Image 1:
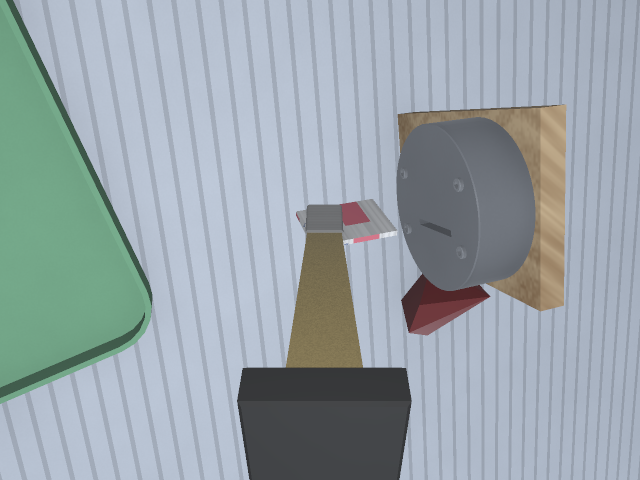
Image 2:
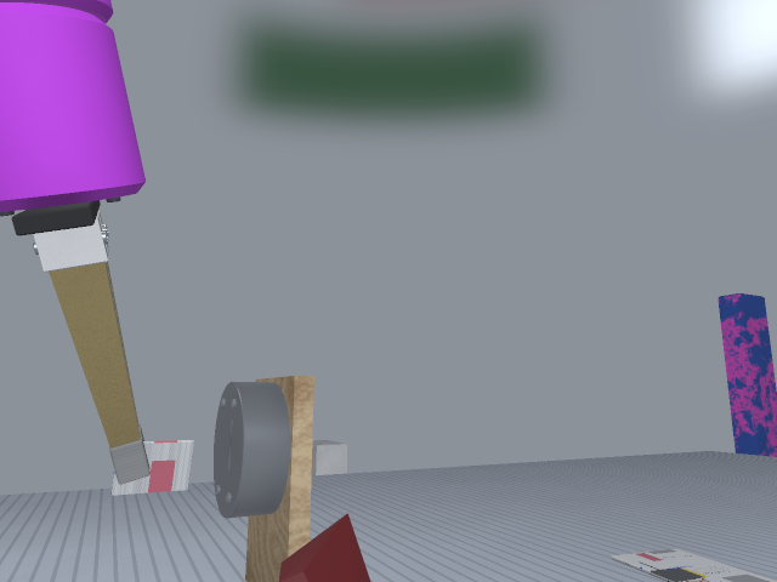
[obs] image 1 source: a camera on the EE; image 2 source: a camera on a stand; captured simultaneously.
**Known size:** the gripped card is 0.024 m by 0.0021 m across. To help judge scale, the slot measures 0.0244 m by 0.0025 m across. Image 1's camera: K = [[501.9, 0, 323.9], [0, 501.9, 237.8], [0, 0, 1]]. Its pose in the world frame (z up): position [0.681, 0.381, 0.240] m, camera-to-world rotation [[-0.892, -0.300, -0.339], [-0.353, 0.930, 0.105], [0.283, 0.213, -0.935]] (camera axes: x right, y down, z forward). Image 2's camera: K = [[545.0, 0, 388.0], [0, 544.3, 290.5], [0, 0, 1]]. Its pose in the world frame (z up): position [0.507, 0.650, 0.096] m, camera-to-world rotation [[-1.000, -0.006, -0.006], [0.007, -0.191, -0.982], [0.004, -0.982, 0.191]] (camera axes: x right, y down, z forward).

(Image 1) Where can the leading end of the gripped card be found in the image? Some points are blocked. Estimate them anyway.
[384, 216]
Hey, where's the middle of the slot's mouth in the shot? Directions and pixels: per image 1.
[434, 227]
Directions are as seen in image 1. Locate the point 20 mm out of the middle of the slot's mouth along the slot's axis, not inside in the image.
[385, 236]
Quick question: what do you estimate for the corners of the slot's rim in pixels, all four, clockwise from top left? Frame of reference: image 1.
[419, 218], [451, 230], [451, 237], [419, 224]
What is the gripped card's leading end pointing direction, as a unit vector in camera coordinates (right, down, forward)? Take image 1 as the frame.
[0.95, -0.17, 0.25]
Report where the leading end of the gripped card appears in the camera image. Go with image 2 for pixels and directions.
[190, 464]
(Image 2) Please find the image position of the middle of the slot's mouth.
[230, 445]
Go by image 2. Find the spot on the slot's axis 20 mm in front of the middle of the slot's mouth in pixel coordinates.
[186, 447]
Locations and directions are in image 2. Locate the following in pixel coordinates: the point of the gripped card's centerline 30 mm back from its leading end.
[119, 468]
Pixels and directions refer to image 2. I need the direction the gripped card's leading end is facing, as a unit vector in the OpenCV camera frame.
[0.88, 0.09, 0.47]
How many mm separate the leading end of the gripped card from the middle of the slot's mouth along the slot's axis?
16.4 mm
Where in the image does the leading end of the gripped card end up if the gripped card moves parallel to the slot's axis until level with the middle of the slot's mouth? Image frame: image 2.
[226, 463]
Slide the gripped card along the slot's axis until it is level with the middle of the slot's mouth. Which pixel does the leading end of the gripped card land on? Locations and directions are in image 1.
[423, 209]
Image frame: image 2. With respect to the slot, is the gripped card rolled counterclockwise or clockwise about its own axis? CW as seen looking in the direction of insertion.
Clockwise
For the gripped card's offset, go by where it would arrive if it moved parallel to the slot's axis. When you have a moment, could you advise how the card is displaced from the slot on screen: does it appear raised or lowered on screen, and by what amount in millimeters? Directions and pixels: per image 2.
Lowered, 7.9 mm
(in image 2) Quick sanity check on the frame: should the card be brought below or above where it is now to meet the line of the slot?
Above
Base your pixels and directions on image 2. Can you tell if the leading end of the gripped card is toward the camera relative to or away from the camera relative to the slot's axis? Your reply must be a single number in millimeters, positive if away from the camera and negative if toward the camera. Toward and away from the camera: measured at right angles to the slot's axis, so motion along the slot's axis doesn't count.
6.4
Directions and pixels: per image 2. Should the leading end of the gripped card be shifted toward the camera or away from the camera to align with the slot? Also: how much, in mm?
Toward, 6.4 mm
